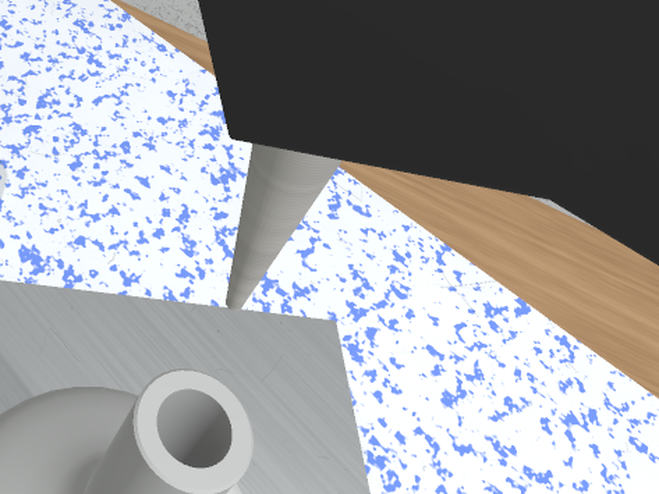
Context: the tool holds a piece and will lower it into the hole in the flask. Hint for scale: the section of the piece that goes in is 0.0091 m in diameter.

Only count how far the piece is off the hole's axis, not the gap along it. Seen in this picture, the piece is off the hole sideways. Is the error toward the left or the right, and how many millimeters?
Toward the left, 2.3 mm

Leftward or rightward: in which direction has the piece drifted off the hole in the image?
Leftward

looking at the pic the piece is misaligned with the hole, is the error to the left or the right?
to the left

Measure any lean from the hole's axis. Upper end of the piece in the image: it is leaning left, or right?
left

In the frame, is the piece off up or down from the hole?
up

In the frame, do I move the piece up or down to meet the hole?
down

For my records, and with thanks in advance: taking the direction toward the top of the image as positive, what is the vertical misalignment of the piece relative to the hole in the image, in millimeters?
+4.0 mm

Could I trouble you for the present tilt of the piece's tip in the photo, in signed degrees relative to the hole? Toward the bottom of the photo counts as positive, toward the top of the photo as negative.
+3°

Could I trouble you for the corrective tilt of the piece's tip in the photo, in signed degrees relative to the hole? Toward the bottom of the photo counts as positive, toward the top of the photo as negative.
-3°
